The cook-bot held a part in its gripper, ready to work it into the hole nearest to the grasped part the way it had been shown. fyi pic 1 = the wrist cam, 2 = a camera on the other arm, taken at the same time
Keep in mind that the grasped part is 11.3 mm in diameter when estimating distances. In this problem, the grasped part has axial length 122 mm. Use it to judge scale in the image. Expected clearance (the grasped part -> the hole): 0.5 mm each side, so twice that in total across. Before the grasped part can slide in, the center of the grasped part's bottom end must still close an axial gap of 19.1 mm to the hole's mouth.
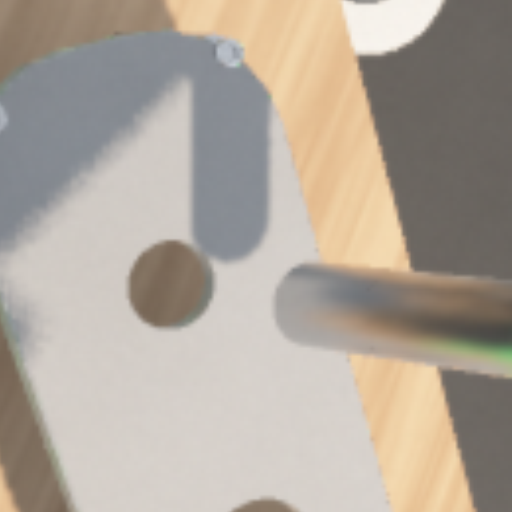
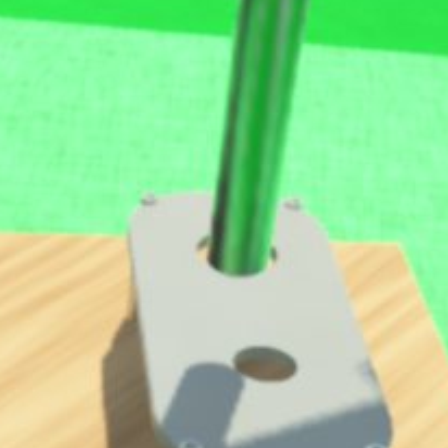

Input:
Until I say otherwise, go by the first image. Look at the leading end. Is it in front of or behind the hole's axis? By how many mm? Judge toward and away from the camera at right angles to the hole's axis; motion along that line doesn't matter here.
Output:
8 mm behind
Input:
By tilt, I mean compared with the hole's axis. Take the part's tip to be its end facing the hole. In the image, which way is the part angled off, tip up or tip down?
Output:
Tip down
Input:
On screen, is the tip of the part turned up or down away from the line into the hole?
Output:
down
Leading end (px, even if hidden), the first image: (306, 303)
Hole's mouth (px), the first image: (172, 284)
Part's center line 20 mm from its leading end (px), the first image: (399, 315)
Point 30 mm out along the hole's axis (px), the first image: (295, 309)
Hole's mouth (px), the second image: (265, 363)
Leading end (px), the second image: (236, 265)
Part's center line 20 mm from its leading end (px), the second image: (250, 165)
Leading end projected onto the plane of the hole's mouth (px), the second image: (222, 352)
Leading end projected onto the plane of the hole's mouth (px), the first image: (230, 289)
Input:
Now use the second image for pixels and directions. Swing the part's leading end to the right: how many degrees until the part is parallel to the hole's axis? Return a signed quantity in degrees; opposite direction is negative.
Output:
-1.1
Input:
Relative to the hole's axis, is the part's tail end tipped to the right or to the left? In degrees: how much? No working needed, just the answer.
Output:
1.1 deg left
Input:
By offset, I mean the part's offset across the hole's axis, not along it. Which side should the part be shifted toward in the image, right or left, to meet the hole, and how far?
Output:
Right, 8 mm
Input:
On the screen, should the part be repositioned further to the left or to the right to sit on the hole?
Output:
It should be repositioned further to the right.
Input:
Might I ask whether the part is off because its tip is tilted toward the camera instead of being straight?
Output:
No
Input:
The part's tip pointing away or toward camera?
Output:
away
